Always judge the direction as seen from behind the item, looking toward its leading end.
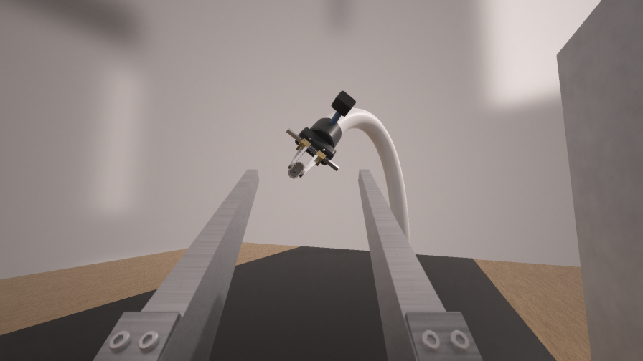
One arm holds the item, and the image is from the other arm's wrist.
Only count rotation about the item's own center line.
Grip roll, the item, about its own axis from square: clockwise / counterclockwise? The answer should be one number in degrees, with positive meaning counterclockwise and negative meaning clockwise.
4
